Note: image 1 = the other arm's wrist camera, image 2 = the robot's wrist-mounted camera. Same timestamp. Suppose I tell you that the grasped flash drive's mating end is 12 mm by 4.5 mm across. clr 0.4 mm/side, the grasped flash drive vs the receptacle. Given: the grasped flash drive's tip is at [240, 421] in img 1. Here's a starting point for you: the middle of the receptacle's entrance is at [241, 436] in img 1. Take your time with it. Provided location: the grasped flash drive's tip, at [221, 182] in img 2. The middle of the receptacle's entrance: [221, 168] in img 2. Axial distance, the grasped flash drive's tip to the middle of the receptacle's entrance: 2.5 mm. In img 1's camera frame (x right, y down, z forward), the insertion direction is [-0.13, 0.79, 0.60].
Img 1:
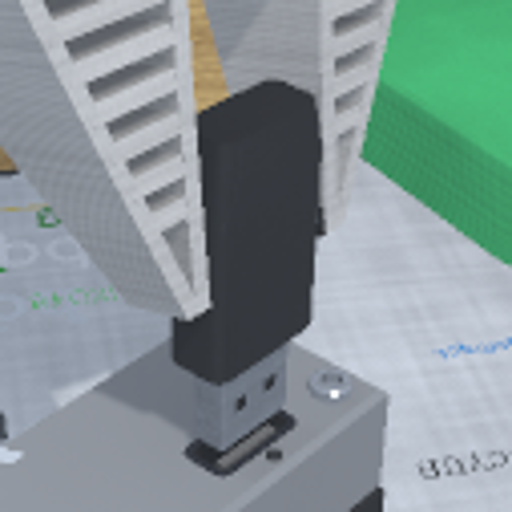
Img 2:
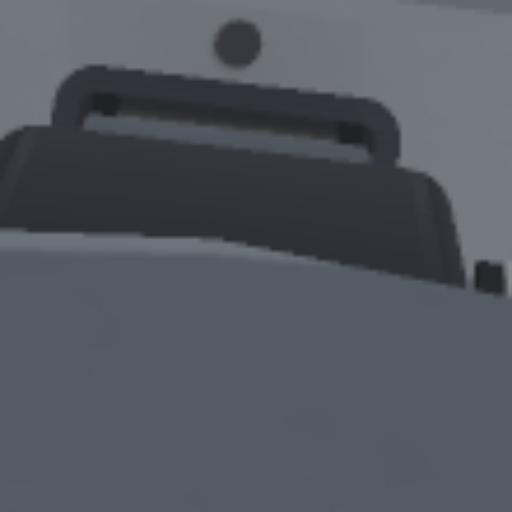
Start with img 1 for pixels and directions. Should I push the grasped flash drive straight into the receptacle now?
Yes. It's lined up and straight, so slide it straight in.
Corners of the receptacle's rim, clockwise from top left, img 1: [190, 452], [258, 403], [290, 421], [222, 472]
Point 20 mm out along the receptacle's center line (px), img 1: [244, 303]
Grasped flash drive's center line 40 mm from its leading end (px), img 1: [249, 131]
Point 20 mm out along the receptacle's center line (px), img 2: [205, 290]
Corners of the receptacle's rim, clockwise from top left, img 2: [81, 89], [377, 125], [360, 246], [65, 211]
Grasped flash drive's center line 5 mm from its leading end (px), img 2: [217, 210]
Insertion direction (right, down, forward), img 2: [-0.06, 0.00, 1.00]
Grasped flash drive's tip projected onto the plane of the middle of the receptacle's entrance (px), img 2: [223, 169]
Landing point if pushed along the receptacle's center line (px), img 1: [240, 437]
